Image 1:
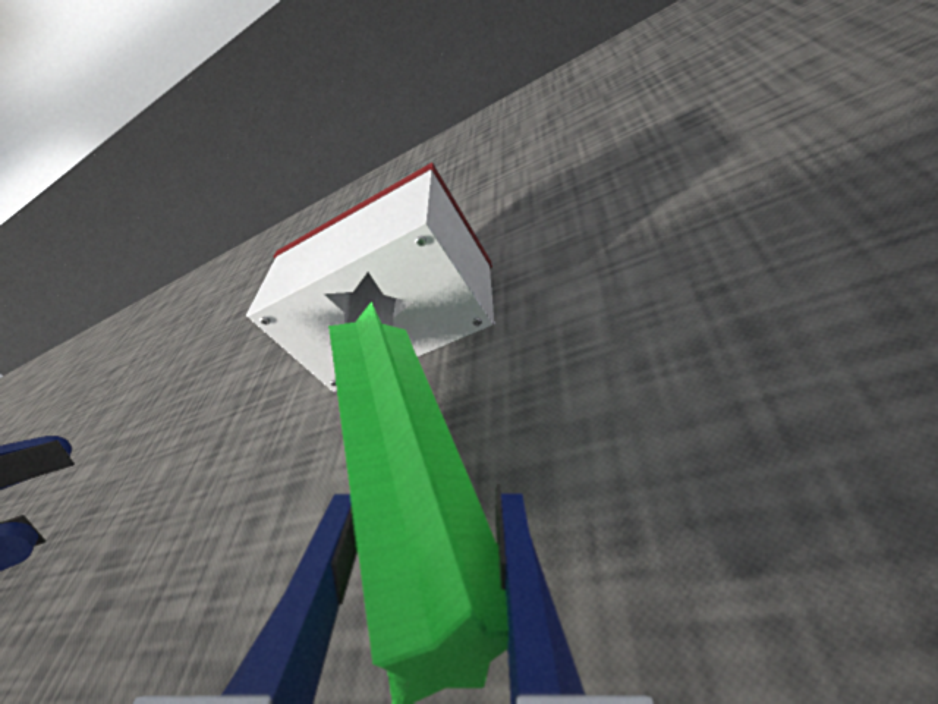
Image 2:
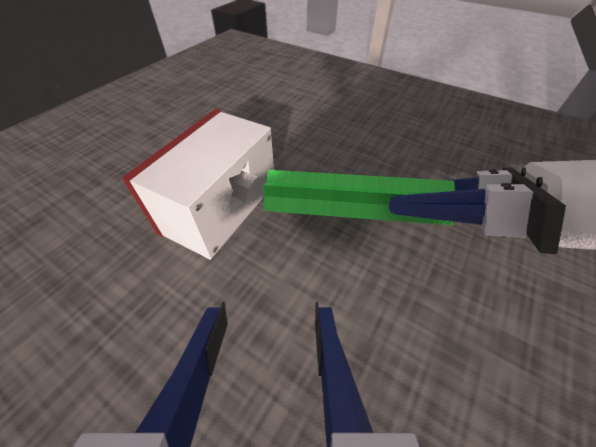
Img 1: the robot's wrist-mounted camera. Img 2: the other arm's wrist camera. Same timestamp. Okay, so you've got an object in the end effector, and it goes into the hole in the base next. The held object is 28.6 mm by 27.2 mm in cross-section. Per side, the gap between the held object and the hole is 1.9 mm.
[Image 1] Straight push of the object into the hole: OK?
Not yet. Swing the object's rear end 12° left and 17° away from the camera, pivoting on its leading end. Twist it 7° counterclockwise, as seen from its rear end. Move the object 2 mm left and 2 mm away from the camera. Then push it straight in.
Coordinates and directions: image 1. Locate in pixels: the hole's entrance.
(368,309)
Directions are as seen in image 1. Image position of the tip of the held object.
(366,338)
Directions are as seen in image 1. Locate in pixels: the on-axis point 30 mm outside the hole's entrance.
(357,360)
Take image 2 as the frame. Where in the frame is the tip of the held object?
(267,192)
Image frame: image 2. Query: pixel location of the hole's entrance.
(242,185)
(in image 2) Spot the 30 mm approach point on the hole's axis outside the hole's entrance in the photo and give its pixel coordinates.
(279,200)
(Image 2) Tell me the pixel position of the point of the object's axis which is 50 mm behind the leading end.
(340,197)
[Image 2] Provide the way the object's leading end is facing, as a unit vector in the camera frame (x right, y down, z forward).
[-0.99, -0.08, 0.12]
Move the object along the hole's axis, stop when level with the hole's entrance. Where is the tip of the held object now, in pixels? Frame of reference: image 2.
(244,182)
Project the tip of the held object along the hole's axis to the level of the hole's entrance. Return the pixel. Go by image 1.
(373,307)
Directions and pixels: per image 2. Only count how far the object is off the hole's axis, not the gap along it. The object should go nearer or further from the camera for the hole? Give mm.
Nearer, 1 mm.
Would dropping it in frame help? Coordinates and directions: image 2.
Yes
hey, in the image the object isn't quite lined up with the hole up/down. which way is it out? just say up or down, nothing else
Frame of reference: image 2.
up
